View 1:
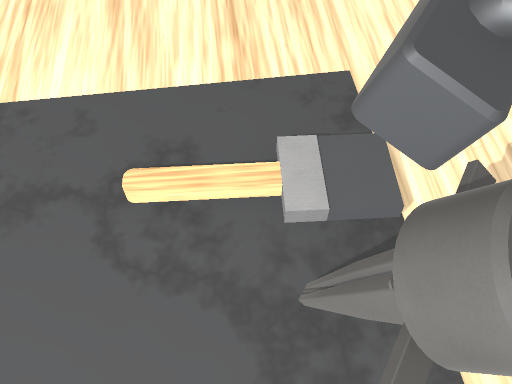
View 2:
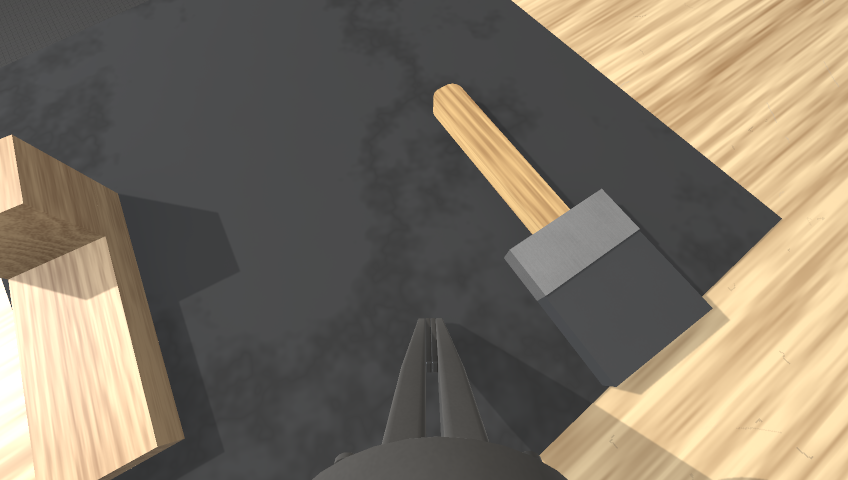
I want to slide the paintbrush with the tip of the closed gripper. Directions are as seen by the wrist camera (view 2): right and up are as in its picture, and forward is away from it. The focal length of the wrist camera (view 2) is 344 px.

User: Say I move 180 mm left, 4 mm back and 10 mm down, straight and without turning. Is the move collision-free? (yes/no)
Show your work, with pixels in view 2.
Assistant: Path of the gripper's tip: (430, 322) to (29, 346)
Height above the table: 4 mm to 6 mm
After 115 mm, a finger hits the stepped wooden block at (137, 367).
Answer: no
